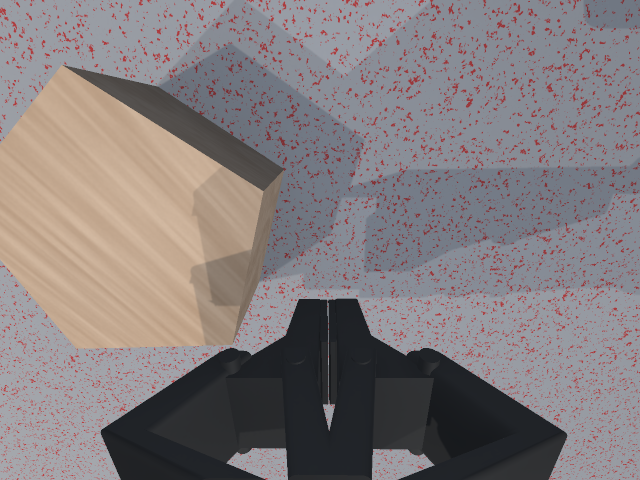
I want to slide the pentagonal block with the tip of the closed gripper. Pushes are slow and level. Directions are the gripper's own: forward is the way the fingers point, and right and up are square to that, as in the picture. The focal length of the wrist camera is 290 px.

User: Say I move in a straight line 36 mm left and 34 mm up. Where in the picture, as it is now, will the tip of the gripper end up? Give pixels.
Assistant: (203, 234)

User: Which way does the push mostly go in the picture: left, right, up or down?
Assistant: left

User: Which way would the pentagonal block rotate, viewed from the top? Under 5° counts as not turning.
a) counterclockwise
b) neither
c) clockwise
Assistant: a
